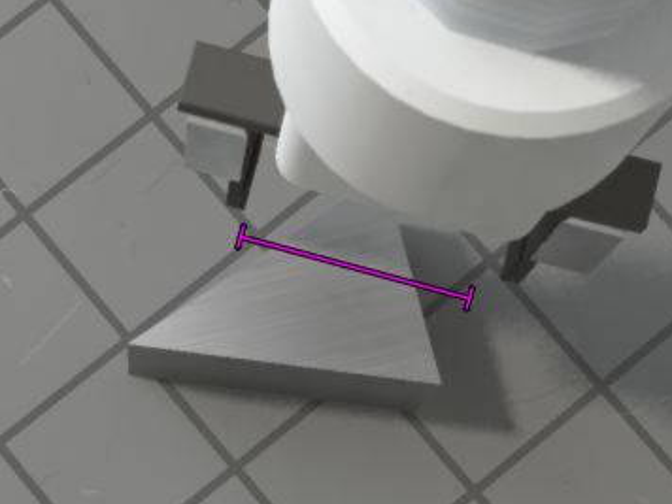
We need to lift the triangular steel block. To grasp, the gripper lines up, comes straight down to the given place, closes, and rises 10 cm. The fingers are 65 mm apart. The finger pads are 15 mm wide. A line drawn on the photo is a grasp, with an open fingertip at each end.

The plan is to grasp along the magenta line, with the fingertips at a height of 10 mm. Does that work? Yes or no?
No
